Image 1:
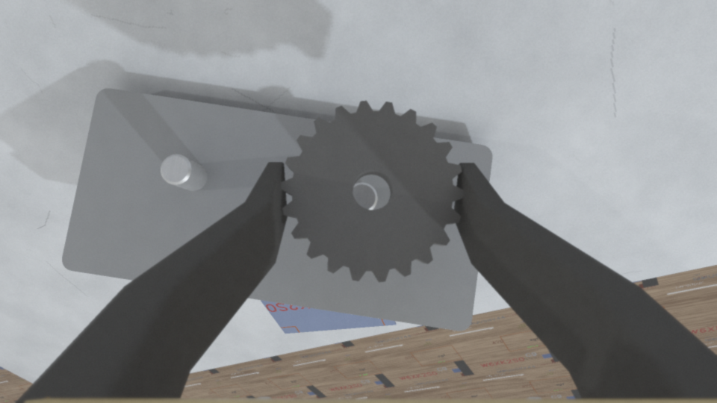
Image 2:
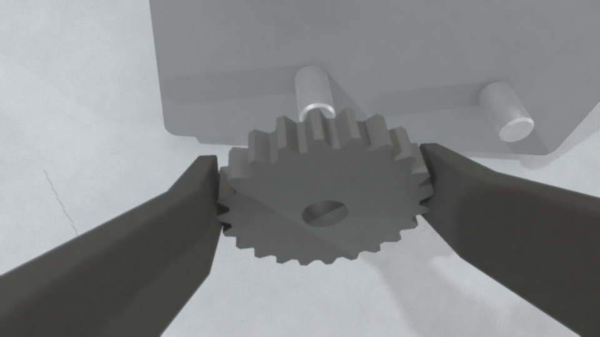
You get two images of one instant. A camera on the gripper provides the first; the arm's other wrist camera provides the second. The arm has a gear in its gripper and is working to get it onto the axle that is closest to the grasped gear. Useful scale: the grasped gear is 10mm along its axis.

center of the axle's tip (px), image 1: [362, 197]
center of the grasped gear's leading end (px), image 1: [371, 193]
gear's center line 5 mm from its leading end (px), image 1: [372, 191]
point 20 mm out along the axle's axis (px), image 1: [363, 191]
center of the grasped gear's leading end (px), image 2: [320, 185]
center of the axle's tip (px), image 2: [317, 119]
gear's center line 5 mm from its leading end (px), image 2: [322, 199]
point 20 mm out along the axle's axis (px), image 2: [325, 164]
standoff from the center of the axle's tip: 28.9 mm
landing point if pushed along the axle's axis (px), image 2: [310, 115]
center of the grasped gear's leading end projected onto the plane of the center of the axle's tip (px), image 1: [368, 201]
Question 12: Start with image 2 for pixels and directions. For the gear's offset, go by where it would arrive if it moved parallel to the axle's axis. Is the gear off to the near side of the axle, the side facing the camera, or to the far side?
near
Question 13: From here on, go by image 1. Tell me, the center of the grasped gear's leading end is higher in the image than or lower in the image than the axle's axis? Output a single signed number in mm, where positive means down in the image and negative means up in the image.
1.6
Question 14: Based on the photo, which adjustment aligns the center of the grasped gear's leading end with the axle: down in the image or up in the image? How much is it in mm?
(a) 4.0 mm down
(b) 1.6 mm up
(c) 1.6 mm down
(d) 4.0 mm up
b
